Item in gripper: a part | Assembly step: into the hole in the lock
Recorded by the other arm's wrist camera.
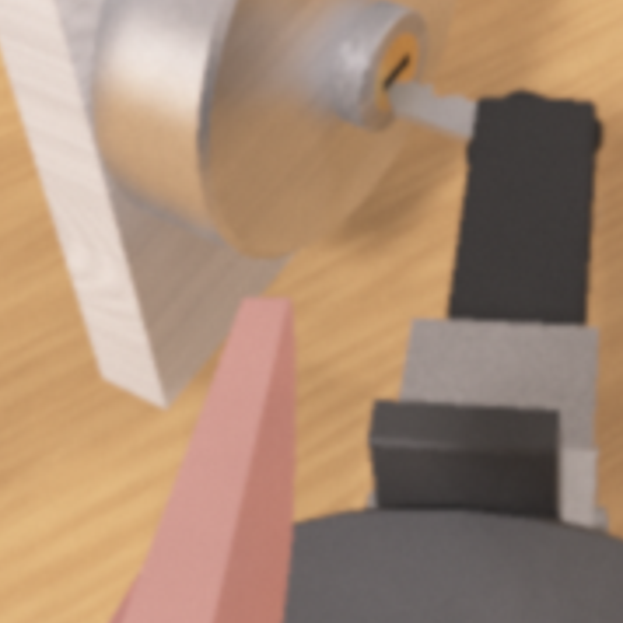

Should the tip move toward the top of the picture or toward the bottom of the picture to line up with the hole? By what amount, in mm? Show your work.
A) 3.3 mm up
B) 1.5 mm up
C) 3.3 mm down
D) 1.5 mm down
Tip at (391, 91), hole at (396, 72)
Gap along the axis ≈ 0.2 mm
Pushed straight in, it lands at (390, 90)
Its miss has a component of 19.6 px toward the bottom of the picture
Scale that way ≈ 5.87 px/mm
Offset = 19.6 / 5.87 = 3.3 mm
=> A
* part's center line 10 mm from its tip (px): (441, 110)
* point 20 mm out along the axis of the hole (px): (498, 110)
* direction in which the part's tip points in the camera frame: [-0.85, -0.30, 0.44]
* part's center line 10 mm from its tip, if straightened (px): (441, 110)
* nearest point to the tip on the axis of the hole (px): (397, 72)
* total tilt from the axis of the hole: 0 degrees
